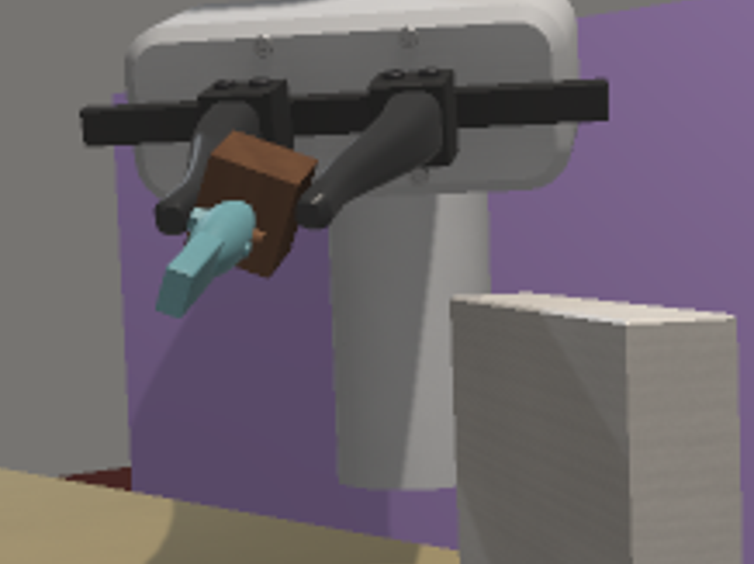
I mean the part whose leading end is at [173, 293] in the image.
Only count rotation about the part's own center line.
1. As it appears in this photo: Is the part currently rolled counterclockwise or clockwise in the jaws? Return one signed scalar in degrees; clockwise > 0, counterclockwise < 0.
23

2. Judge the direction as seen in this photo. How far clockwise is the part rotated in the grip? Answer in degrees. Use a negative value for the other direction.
23
